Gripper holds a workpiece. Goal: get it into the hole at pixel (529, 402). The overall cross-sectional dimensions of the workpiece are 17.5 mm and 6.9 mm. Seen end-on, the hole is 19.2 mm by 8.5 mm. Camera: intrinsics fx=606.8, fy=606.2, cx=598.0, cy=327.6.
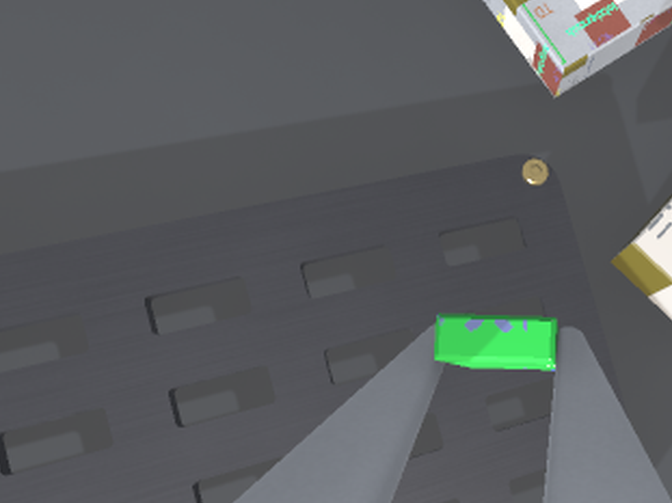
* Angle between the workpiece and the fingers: 33.7°
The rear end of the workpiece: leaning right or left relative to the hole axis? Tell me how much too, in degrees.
Left, 11.2°
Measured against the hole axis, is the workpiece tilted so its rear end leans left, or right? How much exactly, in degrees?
Left, 11.2°
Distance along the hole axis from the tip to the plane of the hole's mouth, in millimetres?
Hard to tell when looking along the axis: roughly 13 to 29 mm. A side view would help.
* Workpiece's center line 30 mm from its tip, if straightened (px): (535, 337)
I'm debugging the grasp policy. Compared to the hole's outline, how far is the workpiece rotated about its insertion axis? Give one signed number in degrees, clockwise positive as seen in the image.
18.1°
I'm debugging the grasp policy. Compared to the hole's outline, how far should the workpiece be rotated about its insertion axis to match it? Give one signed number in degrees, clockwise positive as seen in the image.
-18.1°
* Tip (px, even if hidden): (515, 351)
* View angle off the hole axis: 6.9°
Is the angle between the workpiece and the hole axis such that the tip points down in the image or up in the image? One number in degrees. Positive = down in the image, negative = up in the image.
-0.5
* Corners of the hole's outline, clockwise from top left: (484, 396), (563, 373), (573, 408), (494, 432)
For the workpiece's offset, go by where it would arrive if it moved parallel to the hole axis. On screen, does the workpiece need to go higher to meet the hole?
No
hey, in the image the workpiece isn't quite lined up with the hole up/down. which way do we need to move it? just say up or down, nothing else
down
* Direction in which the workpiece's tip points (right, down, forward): [-0.04, 0.10, 0.99]
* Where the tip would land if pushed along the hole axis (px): (505, 358)
